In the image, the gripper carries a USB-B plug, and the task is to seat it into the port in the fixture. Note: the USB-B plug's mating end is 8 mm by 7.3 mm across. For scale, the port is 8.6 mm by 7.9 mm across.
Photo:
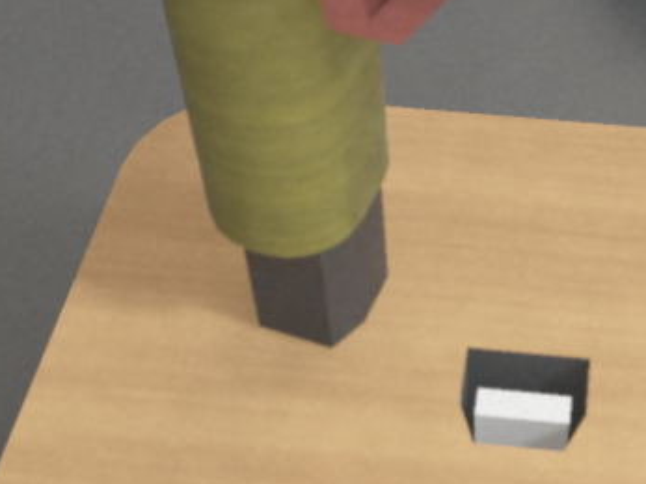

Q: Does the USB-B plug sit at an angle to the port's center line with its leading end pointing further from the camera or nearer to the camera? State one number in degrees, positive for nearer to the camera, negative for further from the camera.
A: -2.0
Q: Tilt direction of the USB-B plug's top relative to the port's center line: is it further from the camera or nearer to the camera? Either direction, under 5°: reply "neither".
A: neither
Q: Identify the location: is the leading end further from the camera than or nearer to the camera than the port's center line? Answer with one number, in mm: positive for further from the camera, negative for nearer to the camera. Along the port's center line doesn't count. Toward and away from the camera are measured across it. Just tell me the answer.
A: 9.2
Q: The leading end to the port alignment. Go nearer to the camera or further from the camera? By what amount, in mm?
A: nearer, 9.2 mm
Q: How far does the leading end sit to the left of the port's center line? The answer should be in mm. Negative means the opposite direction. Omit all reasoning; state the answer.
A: 14.1
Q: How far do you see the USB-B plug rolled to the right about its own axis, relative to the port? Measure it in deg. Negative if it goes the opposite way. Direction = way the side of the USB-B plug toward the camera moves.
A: -13.4
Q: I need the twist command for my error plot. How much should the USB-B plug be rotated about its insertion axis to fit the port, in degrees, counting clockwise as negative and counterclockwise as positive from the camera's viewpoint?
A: 13.4°
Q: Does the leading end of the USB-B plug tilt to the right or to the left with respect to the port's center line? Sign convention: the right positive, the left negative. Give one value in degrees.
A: 0.4
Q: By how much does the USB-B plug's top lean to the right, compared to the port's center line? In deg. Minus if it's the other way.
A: -0.4
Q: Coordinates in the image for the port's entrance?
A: (523, 398)
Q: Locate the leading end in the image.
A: (317, 300)
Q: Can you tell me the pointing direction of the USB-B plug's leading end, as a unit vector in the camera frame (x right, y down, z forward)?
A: [-0.01, 0.64, 0.77]
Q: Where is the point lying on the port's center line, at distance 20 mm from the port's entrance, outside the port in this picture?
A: (536, 190)
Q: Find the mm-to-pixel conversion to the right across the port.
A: 14.7
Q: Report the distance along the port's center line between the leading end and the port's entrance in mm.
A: 0.3 mm
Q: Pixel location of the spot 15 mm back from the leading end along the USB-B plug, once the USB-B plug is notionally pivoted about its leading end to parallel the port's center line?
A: (298, 147)
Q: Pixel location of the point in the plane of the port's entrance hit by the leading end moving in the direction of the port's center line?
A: (317, 303)
